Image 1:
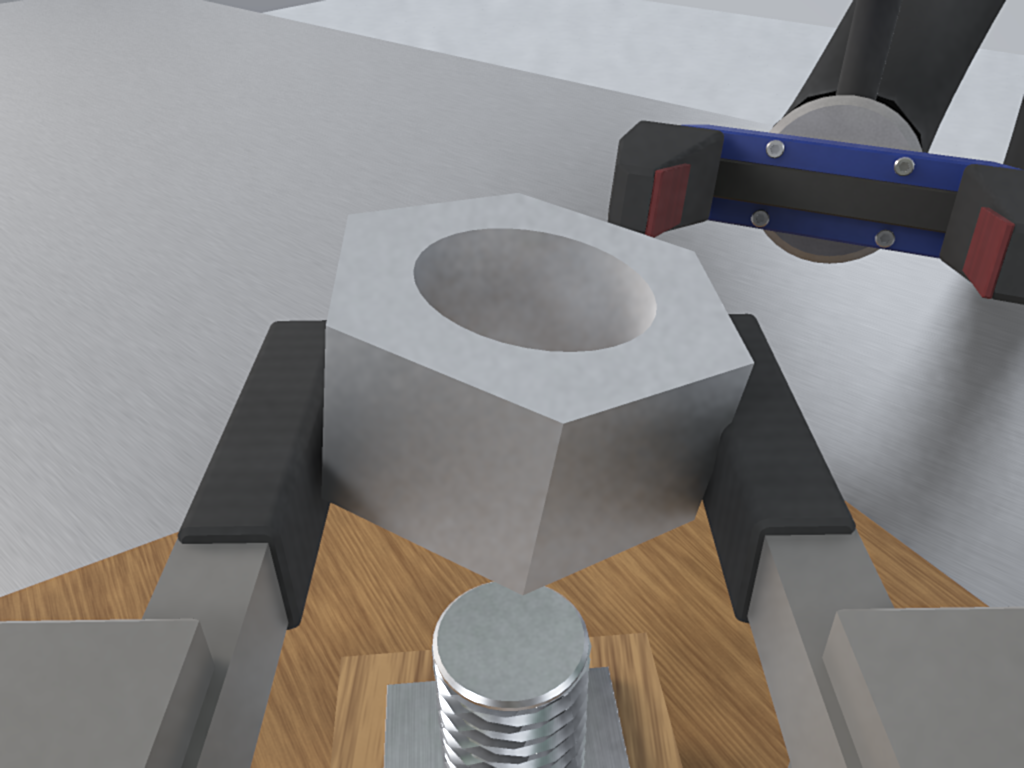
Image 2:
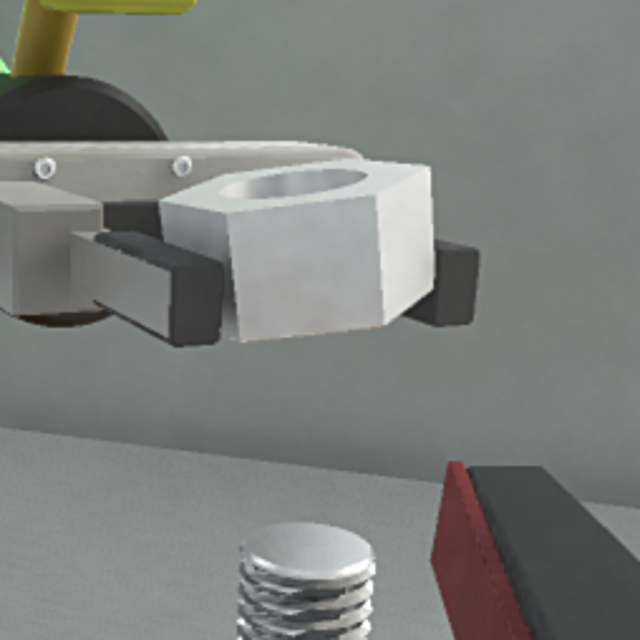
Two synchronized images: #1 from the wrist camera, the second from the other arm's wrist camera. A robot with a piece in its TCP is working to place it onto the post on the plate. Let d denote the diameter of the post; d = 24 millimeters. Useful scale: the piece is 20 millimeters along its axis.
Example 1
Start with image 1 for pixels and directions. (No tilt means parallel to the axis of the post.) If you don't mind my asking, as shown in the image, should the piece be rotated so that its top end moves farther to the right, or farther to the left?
Its top end should move 9° farther to the left.
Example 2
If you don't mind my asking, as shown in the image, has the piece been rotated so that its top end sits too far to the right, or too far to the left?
Its top end sits 9° too far to the right.
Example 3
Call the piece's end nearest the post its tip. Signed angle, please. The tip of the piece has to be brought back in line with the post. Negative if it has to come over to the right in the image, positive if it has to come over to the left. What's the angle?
-9°
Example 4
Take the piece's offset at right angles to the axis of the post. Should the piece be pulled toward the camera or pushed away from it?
pushed
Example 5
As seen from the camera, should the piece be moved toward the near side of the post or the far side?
far
